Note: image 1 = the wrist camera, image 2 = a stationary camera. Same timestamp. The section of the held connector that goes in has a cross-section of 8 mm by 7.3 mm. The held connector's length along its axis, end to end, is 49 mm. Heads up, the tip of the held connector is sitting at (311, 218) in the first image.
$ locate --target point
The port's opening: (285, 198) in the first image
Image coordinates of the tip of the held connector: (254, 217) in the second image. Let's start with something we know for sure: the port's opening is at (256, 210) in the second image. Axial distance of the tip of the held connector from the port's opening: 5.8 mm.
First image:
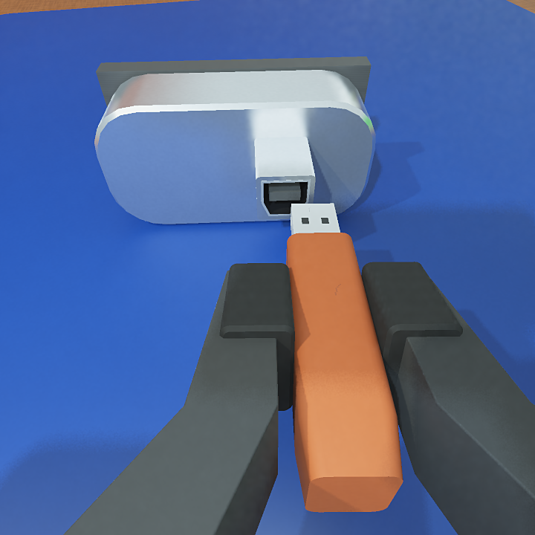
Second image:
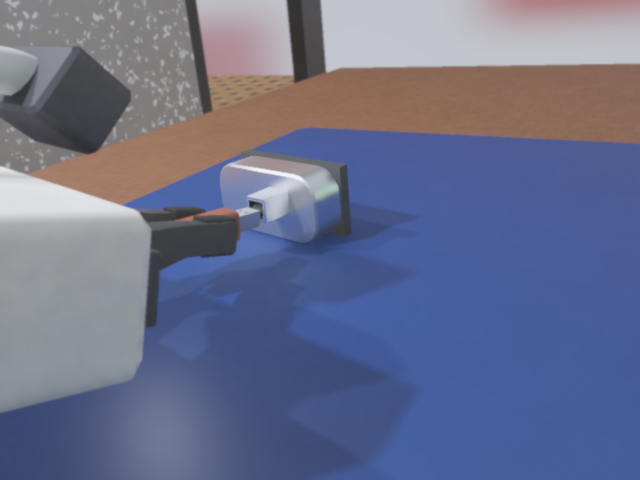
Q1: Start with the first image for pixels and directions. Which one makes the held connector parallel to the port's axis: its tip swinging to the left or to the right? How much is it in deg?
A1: 1.2° left
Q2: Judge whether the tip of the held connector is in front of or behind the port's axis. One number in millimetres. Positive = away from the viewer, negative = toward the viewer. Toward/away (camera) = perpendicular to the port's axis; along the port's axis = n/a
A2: +1.2
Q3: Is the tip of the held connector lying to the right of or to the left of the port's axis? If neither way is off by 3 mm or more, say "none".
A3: Right
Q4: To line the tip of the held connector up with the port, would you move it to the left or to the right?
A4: Left
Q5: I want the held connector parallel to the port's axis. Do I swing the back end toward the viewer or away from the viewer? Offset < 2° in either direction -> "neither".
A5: Away
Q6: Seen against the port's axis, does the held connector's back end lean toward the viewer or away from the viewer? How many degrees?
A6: 5.8° toward
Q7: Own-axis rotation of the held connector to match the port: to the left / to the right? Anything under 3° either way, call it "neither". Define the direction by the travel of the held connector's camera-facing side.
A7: neither
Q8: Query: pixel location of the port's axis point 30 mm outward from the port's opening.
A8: (299, 322)
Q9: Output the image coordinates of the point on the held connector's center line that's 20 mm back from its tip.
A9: (321, 293)
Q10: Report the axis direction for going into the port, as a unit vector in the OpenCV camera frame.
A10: [-0.04, -0.75, 0.66]
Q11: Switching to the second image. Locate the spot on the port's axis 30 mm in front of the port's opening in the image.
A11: (202, 233)
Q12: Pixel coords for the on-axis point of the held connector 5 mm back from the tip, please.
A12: (245, 219)
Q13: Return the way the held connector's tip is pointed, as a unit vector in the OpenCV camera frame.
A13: [0.68, -0.25, 0.69]
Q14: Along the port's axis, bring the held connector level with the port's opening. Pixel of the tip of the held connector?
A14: (264, 212)
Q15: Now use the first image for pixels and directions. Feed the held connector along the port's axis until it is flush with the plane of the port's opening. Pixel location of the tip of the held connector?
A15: (307, 199)
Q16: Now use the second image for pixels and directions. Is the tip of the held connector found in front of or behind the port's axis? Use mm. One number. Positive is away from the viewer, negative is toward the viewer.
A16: -4.0
